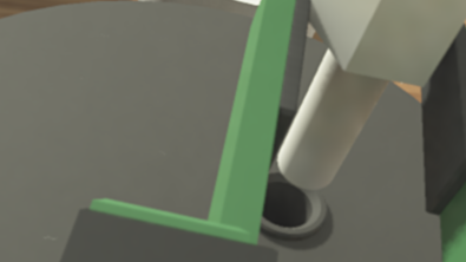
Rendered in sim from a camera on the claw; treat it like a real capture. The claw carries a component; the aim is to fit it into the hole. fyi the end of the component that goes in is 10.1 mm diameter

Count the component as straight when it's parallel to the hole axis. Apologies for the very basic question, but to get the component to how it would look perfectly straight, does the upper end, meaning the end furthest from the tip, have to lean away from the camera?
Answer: Yes
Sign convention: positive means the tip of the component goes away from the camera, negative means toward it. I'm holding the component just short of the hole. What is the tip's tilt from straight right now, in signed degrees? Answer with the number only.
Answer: 8
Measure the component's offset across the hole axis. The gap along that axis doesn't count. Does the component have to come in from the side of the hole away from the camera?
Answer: No
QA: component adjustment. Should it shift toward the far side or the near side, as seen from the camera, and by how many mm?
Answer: Far side, 1.9 mm
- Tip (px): [306, 164]
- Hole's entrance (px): [285, 199]
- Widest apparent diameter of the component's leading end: 59 px
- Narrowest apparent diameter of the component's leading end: 46 px
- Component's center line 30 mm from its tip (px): [370, 42]
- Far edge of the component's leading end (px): [316, 144]
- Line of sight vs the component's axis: 40°
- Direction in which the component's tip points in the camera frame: [-0.38, 0.66, 0.65]
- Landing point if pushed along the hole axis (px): [286, 208]
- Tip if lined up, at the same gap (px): [305, 155]
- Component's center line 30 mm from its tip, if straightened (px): [370, 23]
